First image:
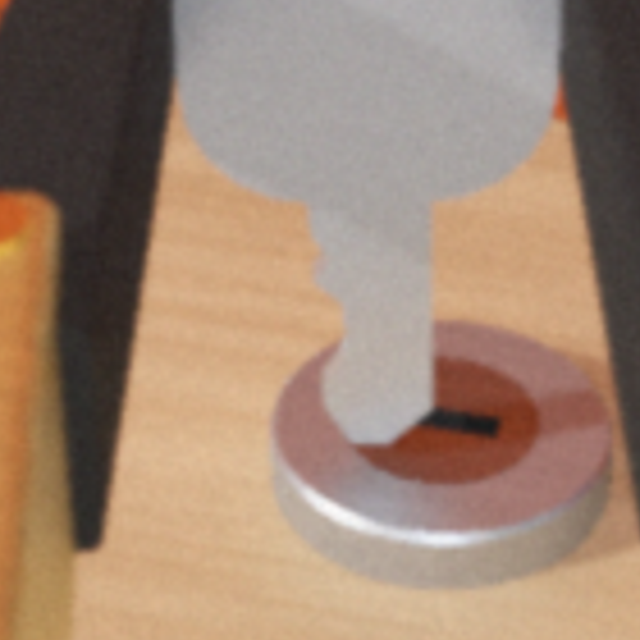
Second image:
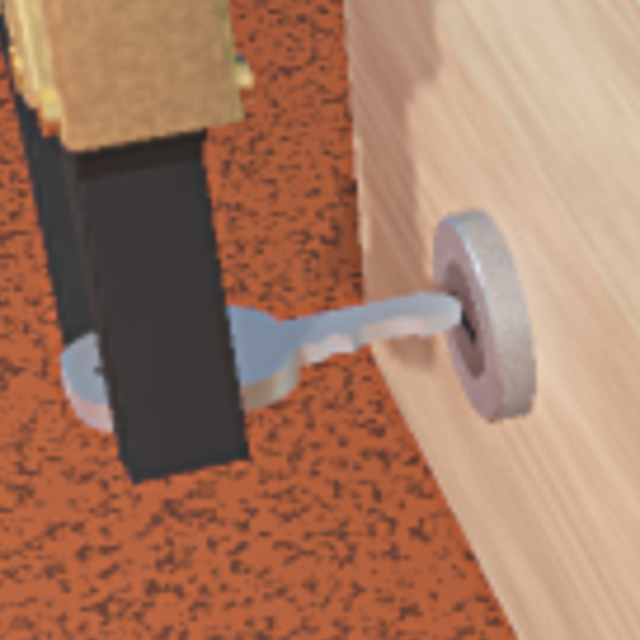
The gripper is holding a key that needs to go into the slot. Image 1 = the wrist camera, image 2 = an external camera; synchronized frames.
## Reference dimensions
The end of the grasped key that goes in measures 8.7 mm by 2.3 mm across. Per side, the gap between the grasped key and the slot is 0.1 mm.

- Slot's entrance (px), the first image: [440, 419]
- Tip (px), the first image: [370, 432]
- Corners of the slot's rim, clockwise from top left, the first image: [386, 399], [502, 418], [496, 439], [378, 419]
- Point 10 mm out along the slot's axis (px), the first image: [441, 308]
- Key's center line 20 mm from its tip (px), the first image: [368, 198]
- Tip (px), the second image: [458, 308]
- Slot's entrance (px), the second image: [464, 320]
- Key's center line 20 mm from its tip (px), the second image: [292, 343]
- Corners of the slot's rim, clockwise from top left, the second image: [452, 291], [476, 333], [476, 349], [453, 307]
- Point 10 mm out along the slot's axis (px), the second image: [384, 337]
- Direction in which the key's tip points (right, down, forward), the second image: [0.91, -0.23, 0.35]
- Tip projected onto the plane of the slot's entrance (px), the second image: [474, 305]
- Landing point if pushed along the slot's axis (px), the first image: [370, 454]
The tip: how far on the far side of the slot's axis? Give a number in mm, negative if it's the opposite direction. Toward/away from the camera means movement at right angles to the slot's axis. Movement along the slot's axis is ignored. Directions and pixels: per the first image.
-4.1
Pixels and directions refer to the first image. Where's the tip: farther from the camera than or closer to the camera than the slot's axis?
Closer
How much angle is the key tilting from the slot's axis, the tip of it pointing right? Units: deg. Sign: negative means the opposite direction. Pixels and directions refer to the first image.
0
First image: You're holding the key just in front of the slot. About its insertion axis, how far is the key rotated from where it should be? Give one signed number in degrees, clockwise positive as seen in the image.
-15°
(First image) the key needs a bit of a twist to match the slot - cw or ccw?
cw
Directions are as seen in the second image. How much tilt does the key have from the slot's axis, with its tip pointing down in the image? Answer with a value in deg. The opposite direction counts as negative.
0
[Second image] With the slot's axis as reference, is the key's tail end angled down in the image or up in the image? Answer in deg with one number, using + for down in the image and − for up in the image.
0
